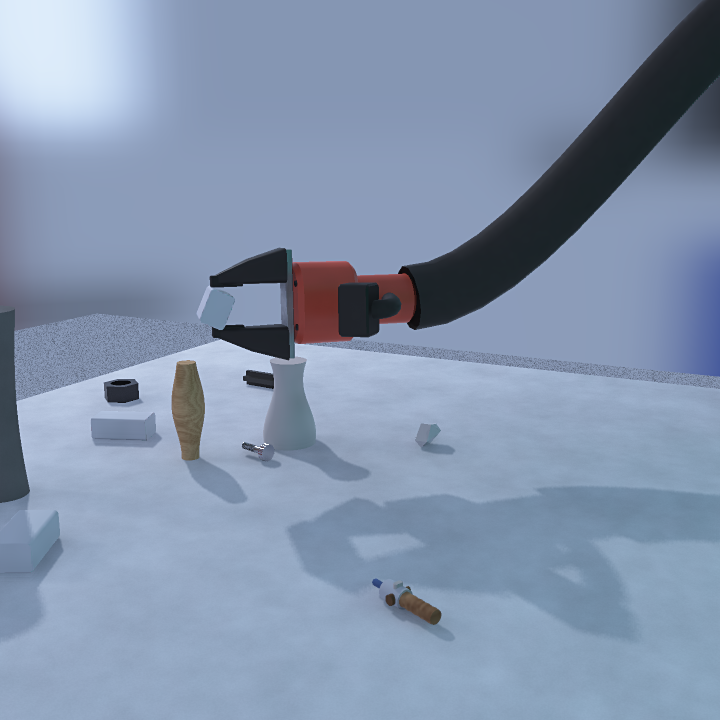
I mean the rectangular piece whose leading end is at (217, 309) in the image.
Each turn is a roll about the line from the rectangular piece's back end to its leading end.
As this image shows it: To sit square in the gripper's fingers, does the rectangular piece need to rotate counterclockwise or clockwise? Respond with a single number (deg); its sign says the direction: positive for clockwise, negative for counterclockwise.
-24
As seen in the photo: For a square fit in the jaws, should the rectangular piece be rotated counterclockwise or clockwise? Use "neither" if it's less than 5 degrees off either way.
Counterclockwise
